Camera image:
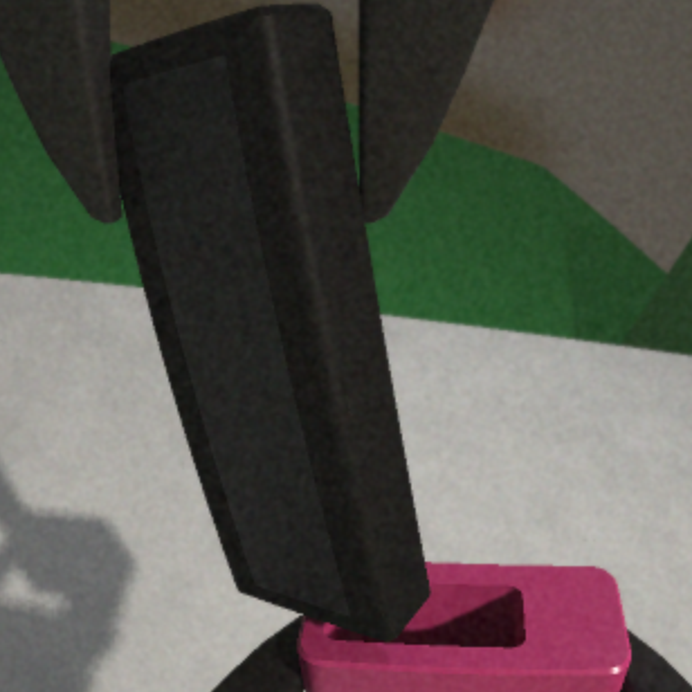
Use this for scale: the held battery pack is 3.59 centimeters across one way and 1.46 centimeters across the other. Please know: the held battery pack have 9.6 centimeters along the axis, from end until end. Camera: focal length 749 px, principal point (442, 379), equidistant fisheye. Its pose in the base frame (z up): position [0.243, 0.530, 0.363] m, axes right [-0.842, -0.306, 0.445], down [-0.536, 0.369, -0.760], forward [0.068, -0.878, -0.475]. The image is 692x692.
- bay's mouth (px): (425, 613)
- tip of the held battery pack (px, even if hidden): (331, 597)
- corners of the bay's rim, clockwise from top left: (332, 578), (521, 586), (526, 647), (321, 639)
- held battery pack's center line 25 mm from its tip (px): (299, 481)
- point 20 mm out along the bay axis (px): (427, 535)
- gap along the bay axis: 5.2 mm
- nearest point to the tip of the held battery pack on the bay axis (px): (425, 594)
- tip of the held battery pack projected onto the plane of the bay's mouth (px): (333, 615)
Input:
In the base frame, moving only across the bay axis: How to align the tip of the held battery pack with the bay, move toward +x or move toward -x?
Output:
-x
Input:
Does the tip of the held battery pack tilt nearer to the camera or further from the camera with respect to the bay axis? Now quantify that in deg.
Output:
nearer, 8 degrees
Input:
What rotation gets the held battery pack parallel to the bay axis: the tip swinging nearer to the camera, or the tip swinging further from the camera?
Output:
further
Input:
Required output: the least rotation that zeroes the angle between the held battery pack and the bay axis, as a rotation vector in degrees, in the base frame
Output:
[-3, -11, 3]
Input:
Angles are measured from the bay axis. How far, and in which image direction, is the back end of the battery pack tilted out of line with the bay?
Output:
9° to the left
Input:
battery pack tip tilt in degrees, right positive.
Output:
9
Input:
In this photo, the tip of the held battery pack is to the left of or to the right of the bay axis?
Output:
left
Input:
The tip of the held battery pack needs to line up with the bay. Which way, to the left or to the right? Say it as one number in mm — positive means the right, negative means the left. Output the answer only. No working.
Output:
17.2
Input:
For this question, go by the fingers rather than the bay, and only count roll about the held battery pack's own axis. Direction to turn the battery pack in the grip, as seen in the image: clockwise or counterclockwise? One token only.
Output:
counterclockwise
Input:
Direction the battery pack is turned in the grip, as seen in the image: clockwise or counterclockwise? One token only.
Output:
clockwise
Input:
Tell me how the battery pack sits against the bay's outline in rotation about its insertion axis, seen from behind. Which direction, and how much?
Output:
Clockwise, 27 degrees
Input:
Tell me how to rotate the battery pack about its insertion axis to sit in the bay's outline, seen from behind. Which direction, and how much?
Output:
Counterclockwise, 27 degrees
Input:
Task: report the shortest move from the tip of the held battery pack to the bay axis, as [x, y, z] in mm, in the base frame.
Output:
[-14.1, -6.8, 7.1]
